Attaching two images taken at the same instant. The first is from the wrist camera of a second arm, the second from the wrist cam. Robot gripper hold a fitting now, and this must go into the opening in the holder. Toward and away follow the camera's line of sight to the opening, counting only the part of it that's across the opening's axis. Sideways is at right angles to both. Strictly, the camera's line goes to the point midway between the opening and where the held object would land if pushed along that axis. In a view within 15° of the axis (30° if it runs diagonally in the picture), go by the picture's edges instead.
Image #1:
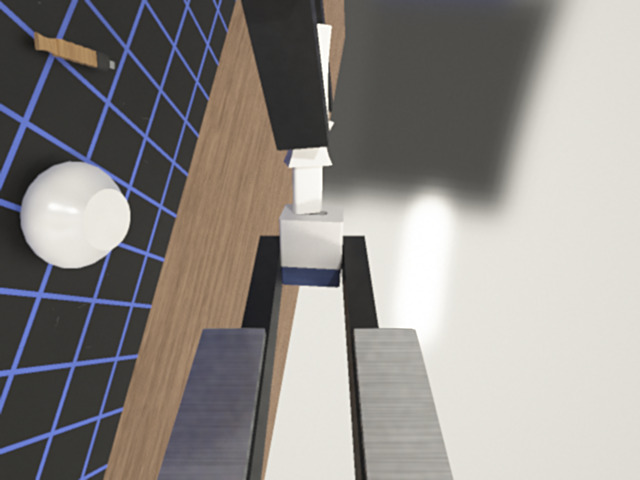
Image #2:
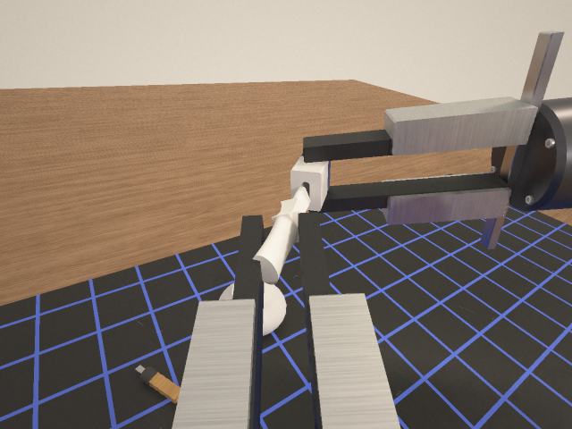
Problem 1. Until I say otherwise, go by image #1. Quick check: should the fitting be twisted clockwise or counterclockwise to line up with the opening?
clockwise
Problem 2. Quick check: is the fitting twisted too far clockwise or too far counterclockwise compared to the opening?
counterclockwise
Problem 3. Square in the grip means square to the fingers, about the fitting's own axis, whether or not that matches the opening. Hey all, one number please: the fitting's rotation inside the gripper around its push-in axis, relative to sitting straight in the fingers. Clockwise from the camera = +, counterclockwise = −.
-21°
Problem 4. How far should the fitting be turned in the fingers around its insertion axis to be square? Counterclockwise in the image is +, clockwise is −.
-21°
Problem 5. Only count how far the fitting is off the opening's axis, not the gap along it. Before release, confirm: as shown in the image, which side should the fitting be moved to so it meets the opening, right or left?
Right
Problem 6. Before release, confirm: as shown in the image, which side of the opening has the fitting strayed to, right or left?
Left
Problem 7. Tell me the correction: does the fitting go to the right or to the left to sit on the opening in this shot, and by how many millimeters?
To the right, 2.3 millimeters
